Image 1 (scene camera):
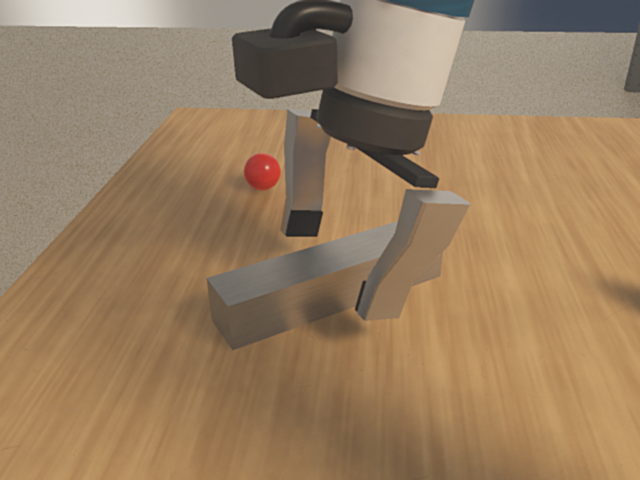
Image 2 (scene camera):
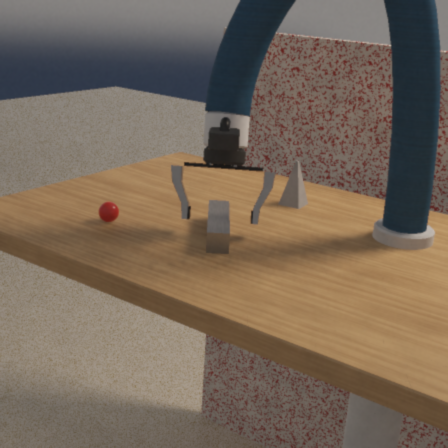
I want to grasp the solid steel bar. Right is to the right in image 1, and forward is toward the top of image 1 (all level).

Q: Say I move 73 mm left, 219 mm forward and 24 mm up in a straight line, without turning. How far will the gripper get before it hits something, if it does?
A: About 31 mm
